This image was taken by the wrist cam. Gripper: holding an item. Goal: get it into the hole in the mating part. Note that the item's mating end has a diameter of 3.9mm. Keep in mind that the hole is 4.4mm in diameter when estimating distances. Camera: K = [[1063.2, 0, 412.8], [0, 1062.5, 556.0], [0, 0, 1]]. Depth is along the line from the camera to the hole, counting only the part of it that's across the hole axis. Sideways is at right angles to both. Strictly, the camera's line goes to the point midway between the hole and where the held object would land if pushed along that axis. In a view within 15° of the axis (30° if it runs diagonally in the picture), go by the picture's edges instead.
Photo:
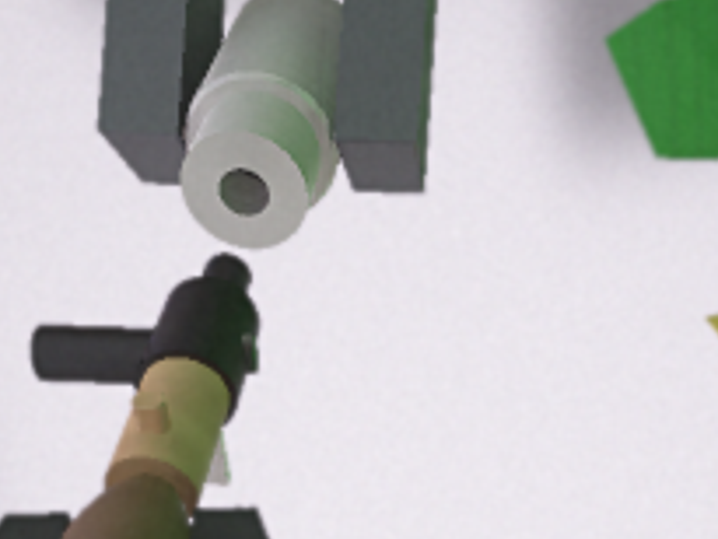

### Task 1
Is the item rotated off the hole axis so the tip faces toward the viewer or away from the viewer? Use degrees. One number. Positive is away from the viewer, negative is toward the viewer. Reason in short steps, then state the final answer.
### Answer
Tip at (228, 272)
20 mm back along its center line: (172, 433)
If it were straight, that would be at (166, 438)
The difference has a component of 6.4 px toward the viewer
At about 10.45 px/mm, that's 6.4 / 10.45 = 0.6 mm
Its back end leans asin(0.6 / 20) = 2° that way, so its tip points away from the viewer
Answer: 2

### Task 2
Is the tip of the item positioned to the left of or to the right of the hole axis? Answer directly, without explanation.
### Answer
Right

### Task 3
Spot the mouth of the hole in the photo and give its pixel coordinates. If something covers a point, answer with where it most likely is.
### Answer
(244, 192)

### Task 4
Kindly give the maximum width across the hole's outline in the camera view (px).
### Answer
54 px

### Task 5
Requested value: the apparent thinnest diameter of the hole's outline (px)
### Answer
44 px

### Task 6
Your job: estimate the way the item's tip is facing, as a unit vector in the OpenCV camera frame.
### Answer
[0.07, -0.73, 0.68]

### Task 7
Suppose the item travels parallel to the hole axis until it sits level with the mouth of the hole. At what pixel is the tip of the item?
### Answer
(254, 205)
